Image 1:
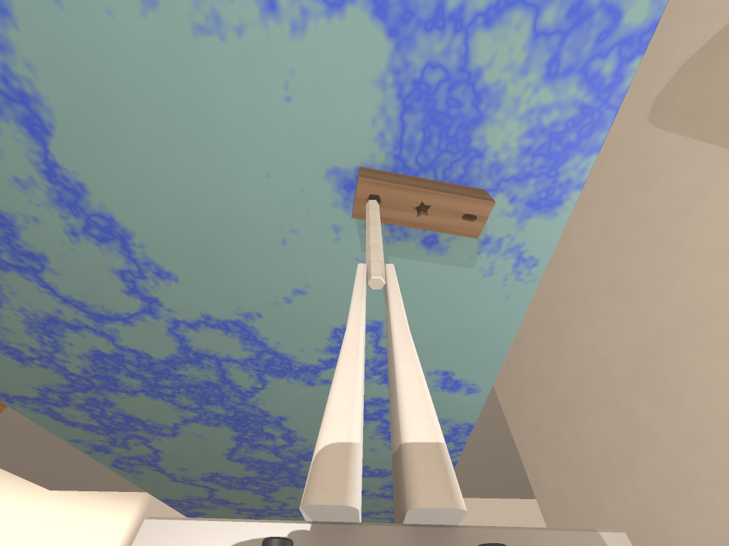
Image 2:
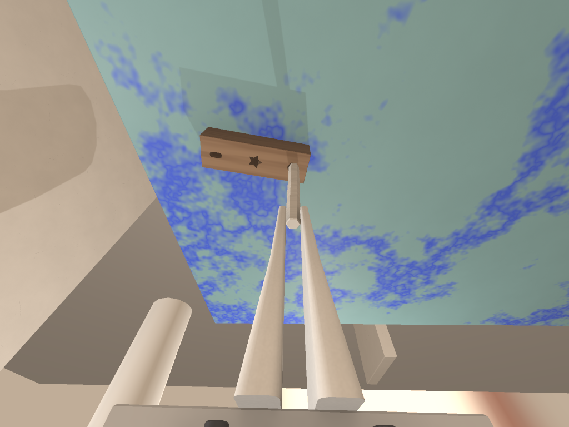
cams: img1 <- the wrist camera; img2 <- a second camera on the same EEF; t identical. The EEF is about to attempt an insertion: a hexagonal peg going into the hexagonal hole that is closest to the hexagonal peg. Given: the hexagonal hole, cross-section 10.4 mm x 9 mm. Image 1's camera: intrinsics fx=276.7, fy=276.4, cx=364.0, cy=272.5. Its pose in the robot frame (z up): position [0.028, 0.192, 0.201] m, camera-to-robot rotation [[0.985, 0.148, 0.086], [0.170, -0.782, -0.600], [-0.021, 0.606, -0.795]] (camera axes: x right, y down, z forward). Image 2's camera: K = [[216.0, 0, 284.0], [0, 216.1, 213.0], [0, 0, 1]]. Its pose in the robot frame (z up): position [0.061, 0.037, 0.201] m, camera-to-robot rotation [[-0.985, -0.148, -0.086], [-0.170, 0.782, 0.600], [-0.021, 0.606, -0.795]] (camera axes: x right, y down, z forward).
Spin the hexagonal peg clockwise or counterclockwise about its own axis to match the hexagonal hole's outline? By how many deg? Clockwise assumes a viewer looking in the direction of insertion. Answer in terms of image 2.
10° clockwise
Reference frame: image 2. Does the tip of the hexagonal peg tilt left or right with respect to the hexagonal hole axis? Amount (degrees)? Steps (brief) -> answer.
Tip at (293, 166)
50 mm back along its center line: (293, 196)
If it were straight, that would be at (294, 198)
The difference has a component of 1.3 px left
At about 1.45 px/mm, that's 1.3 / 1.45 = 0.9 mm
Its rear end leans asin(0.9 / 50) = 1° that way, so its tip points right
So: 1° right
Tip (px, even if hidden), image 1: (372, 204)
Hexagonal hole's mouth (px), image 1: (373, 201)
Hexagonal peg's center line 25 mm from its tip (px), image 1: (373, 222)
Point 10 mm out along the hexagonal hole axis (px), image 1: (373, 207)
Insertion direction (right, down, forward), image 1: [0.02, -0.61, 0.80]
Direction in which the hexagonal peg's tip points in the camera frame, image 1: [0.00, -0.63, 0.78]
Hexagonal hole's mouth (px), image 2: (293, 168)
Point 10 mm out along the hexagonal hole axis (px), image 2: (293, 173)
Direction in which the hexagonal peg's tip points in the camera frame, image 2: [0.04, -0.58, 0.81]
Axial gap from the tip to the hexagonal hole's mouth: 1.4 mm
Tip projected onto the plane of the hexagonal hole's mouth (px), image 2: (293, 166)
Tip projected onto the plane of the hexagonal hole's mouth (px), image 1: (372, 203)
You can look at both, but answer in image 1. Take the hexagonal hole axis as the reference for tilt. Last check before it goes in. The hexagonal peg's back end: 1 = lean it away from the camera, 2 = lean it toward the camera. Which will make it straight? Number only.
2
